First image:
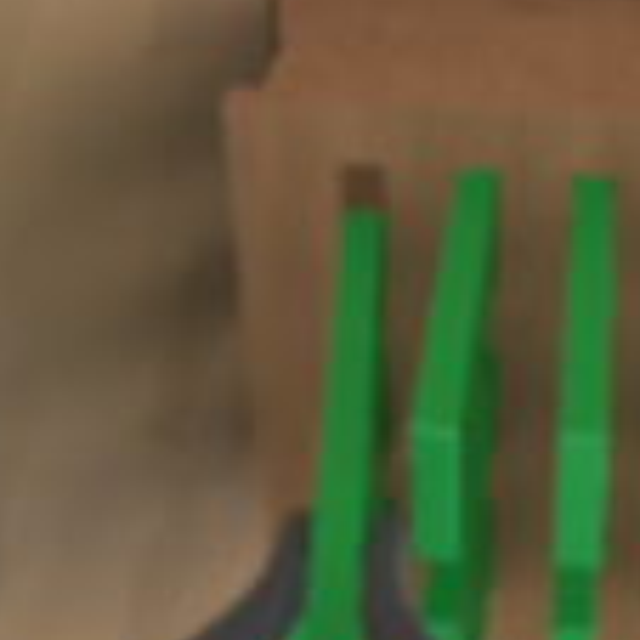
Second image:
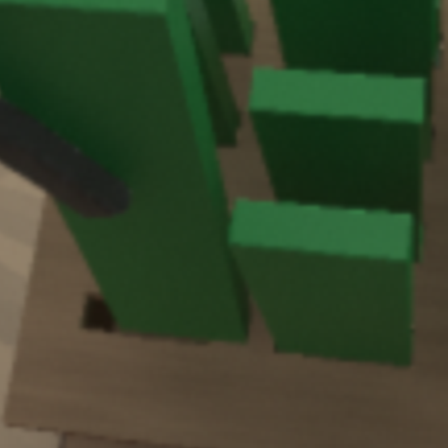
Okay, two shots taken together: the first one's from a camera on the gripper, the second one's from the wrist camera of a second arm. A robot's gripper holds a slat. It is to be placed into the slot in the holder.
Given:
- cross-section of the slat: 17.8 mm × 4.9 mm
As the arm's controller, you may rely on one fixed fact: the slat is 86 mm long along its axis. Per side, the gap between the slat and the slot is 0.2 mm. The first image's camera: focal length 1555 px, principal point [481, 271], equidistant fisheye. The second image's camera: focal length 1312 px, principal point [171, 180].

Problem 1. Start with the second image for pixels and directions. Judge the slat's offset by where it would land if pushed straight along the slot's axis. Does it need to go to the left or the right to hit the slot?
left

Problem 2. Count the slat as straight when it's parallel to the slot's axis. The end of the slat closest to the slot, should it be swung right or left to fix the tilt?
It should be swung right.

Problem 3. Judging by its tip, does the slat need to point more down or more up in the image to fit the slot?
up
